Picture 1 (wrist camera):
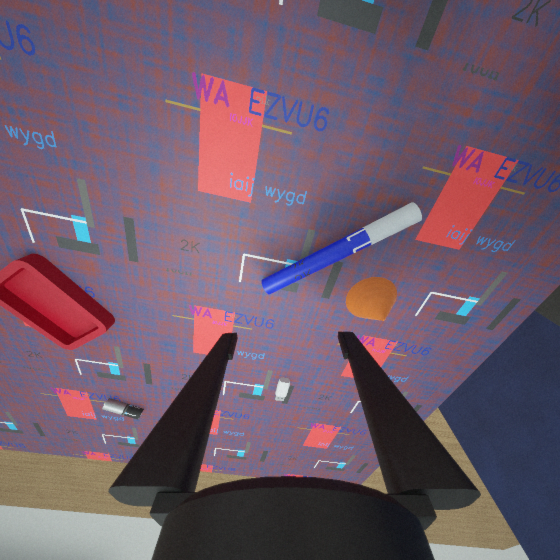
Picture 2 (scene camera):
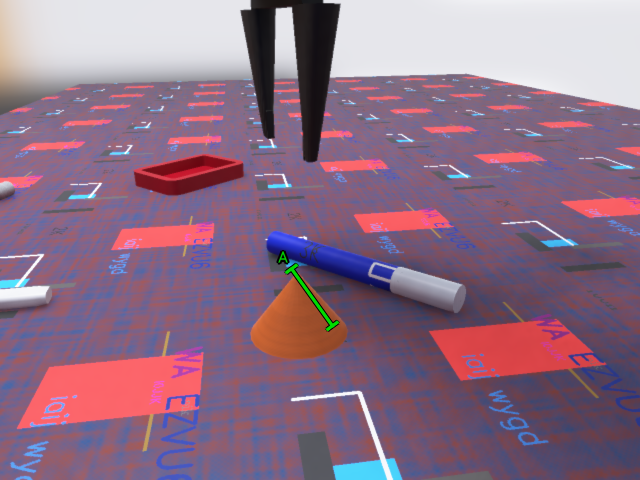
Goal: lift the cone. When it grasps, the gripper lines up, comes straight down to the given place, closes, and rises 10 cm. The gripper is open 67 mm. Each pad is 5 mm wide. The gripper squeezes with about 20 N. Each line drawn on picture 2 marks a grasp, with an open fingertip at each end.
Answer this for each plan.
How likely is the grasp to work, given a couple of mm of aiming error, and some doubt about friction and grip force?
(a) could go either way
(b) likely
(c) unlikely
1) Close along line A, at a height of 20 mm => c
